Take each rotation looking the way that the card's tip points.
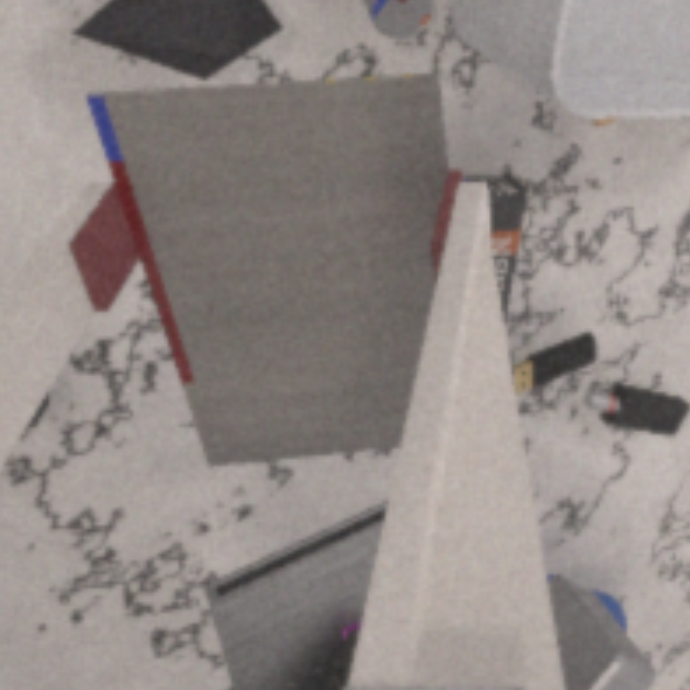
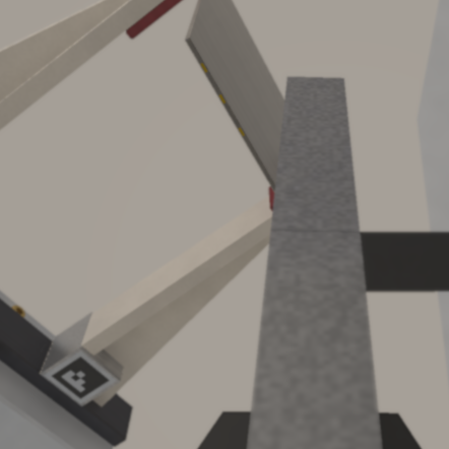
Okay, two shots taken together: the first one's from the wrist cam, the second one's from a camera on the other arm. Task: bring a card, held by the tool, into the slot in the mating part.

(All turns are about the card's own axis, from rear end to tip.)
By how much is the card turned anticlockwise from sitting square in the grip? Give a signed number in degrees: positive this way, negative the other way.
+8

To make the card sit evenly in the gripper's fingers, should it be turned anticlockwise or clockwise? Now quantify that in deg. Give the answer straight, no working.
Clockwise, 8°
